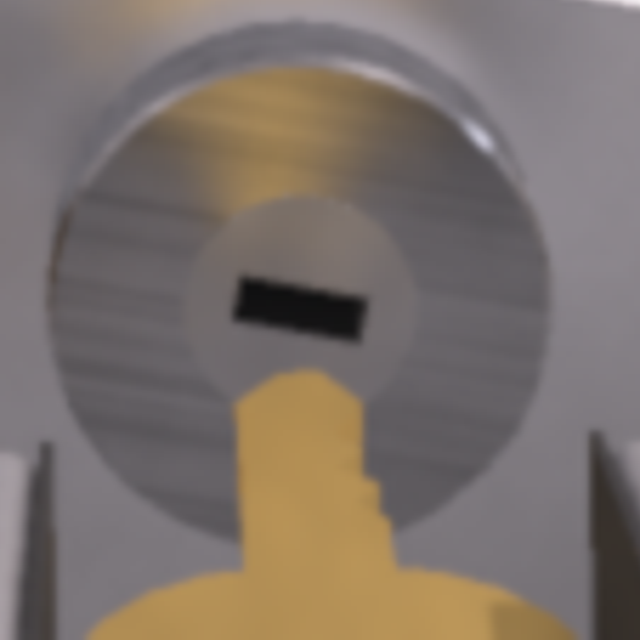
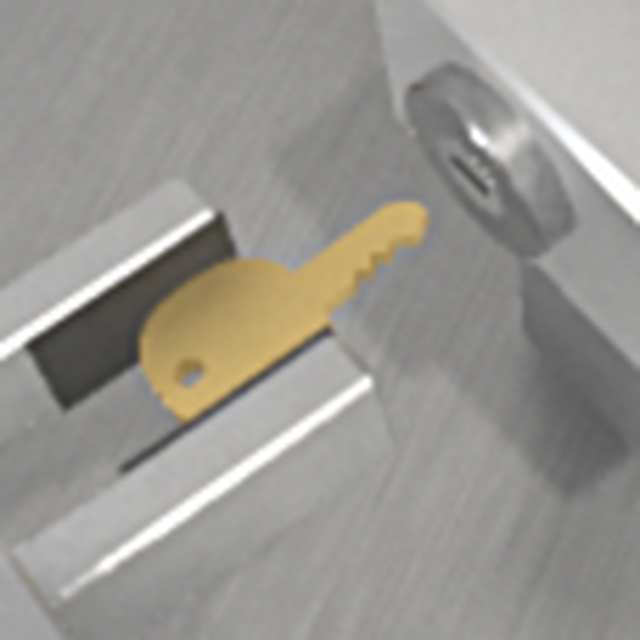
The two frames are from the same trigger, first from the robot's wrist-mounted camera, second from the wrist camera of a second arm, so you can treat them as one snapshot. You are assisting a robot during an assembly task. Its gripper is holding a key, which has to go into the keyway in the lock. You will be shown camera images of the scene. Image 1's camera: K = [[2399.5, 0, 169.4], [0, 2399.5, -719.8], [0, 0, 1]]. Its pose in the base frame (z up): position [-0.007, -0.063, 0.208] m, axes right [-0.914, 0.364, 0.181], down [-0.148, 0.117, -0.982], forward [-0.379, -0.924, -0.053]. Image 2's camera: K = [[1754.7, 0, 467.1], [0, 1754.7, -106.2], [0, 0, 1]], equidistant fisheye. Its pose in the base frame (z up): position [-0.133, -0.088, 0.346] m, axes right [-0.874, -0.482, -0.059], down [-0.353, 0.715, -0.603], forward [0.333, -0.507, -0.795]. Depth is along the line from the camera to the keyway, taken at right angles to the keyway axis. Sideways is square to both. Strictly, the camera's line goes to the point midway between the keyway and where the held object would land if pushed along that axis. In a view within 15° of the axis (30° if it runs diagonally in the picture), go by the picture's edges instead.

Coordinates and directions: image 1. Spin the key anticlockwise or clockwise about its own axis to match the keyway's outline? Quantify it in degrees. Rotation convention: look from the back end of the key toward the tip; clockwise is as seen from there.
clockwise, 11°
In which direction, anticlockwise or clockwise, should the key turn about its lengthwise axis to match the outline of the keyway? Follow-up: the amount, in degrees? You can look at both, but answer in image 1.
clockwise, 11°
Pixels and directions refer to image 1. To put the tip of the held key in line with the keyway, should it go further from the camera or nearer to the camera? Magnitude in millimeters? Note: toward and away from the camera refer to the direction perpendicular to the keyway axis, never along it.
nearer, 0.7 mm
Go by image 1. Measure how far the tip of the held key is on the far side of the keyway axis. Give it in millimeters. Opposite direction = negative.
0.7
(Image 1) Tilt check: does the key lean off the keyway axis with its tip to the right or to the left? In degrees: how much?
0°
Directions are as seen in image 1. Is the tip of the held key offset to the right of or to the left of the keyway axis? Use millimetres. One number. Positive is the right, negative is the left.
-0.5
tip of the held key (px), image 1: [300, 393]
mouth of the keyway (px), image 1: [300, 309]
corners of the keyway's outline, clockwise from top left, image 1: [239, 273], [369, 297], [360, 344], [230, 321]
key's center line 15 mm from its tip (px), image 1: [318, 561]
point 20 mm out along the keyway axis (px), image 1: [323, 515]
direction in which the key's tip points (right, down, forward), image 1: [0.00, -0.05, 1.00]
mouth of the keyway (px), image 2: [469, 175]
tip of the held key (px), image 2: [423, 211]
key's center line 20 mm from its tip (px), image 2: [298, 302]
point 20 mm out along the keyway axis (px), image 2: [347, 266]
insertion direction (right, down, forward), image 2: [0.77, -0.53, 0.35]
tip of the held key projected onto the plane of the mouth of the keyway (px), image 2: [468, 176]
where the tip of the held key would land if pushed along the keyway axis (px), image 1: [293, 322]
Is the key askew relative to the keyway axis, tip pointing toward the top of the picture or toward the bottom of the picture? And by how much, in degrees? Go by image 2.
0°
